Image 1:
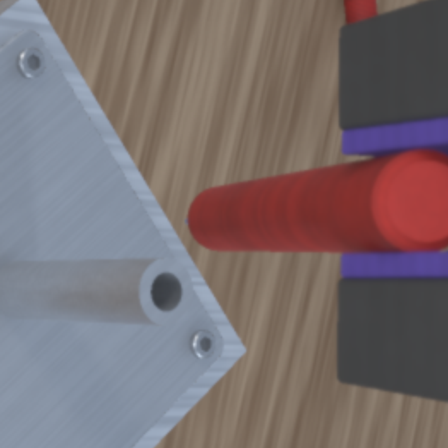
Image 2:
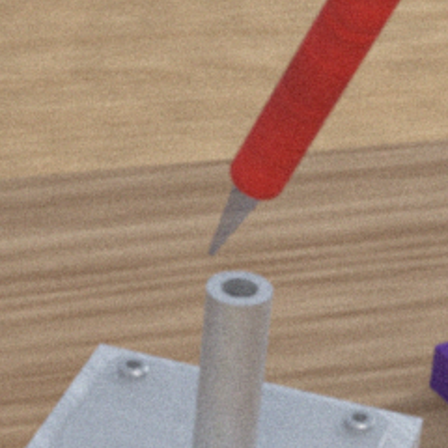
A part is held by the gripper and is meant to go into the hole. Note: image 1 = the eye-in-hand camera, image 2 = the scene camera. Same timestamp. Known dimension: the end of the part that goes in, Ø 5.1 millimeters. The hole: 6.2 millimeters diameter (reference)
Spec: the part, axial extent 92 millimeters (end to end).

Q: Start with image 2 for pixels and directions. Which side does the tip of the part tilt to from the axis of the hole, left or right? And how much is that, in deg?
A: 17° left
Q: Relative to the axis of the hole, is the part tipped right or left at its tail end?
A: Right
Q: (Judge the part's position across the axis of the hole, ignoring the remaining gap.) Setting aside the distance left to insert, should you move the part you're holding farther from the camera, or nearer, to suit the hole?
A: Farther
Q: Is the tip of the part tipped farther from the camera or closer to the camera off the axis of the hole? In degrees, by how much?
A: 21° farther
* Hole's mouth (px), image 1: [166, 291]
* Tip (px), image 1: [188, 221]
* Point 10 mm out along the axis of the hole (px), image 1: [208, 292]
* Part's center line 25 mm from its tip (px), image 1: [229, 217]
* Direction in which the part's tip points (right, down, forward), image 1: [-0.03, -0.03, 1.00]
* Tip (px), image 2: [210, 253]
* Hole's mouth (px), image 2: [239, 288]
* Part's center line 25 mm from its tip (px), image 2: [270, 153]
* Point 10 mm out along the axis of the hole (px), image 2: [245, 233]
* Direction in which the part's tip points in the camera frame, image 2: [-0.39, 0.61, 0.69]
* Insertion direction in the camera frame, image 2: [-0.11, 0.89, 0.45]
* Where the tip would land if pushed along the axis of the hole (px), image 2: [204, 320]
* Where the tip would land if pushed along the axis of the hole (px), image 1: [138, 224]
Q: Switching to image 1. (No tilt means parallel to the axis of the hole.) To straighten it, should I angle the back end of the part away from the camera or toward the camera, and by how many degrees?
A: Away from the camera, 27 degrees
